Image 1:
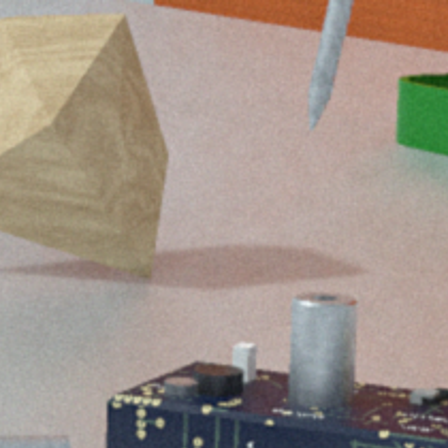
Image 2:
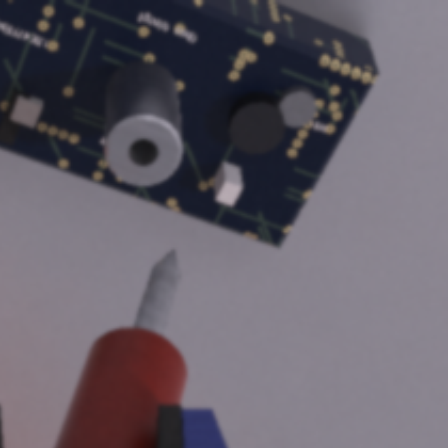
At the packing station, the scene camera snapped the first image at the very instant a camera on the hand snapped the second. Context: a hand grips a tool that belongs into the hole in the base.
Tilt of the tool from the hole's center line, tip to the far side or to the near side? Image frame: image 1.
far side

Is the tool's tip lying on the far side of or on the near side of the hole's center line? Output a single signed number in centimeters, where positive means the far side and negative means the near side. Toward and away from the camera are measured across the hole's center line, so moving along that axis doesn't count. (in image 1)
-0.13

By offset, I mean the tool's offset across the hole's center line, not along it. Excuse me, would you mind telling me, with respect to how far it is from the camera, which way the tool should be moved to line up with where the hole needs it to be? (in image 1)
Farther from the camera

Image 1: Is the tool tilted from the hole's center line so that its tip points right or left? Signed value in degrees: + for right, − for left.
-11

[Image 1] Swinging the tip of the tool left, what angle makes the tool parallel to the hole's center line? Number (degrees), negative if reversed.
-11
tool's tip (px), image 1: (311, 130)
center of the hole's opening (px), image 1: (325, 298)
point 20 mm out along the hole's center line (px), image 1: (330, 152)
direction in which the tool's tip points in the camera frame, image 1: [-0.23, 0.93, 0.29]
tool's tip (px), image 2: (173, 251)
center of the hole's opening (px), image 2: (143, 152)
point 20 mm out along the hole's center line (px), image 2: (146, 246)
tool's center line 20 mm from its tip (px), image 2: (138, 362)
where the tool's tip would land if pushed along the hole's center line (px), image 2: (167, 142)
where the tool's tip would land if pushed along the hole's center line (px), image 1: (304, 299)
